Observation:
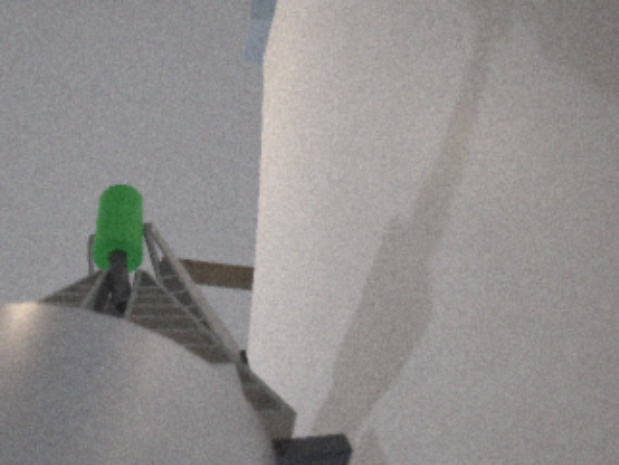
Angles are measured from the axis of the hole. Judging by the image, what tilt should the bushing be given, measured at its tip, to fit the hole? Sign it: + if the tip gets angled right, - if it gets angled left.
5°
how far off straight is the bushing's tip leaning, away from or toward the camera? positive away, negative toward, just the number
+11°
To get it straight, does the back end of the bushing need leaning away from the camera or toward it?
Away from the camera
